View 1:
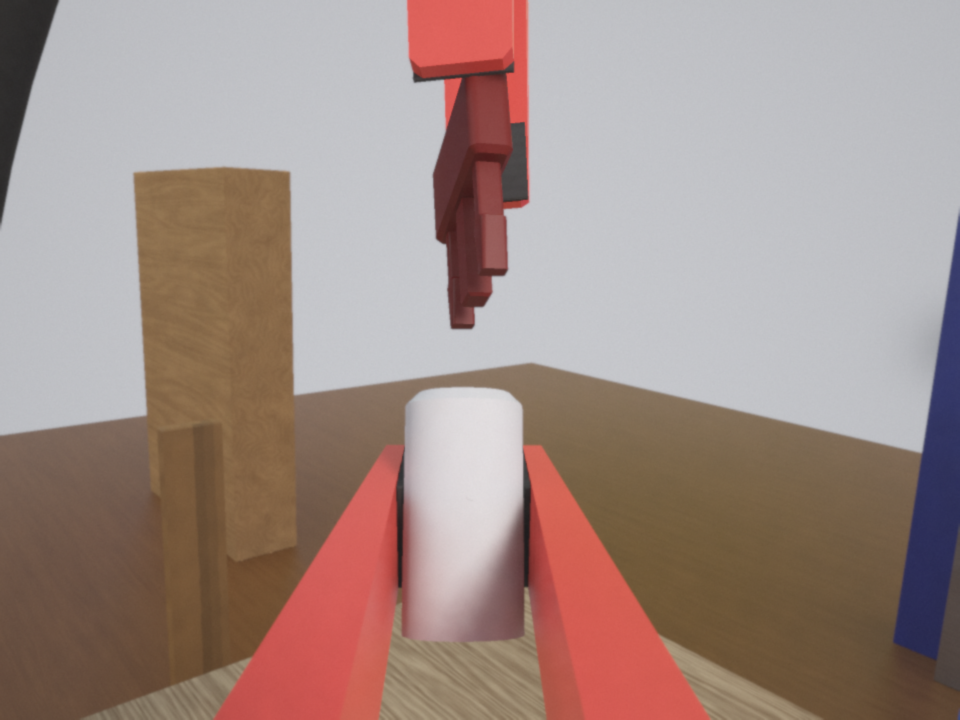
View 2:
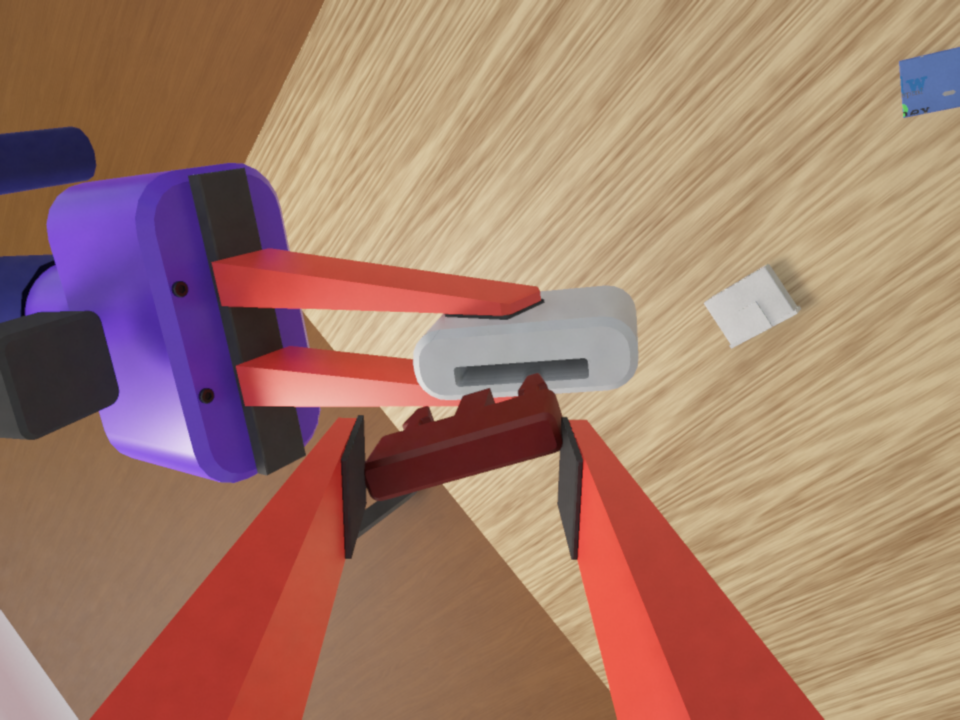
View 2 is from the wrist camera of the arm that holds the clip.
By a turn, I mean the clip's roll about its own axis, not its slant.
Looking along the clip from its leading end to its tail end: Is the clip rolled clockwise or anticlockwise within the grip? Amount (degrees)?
19° clockwise
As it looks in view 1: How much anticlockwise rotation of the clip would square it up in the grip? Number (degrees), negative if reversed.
19
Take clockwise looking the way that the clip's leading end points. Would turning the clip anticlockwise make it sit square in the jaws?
no
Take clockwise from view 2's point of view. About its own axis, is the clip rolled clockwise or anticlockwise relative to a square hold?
anticlockwise
